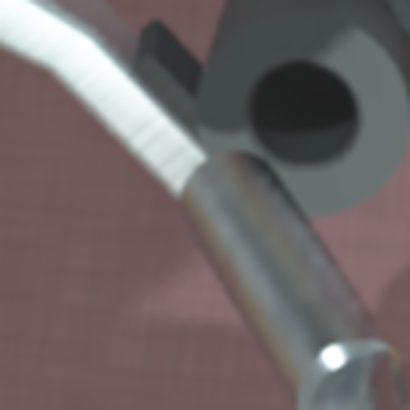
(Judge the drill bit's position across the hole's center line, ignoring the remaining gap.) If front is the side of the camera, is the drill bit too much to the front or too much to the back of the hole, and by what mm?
Too much to the back, 2.8 mm.

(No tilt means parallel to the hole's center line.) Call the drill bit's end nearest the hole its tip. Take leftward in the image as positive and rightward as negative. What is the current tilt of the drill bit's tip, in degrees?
21°

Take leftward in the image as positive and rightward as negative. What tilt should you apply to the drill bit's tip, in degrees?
-21°

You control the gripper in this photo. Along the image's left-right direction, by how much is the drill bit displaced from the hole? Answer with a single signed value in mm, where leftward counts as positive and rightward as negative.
+4.3 mm

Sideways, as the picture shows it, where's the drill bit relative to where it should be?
Too far left

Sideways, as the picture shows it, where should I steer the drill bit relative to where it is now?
Further right
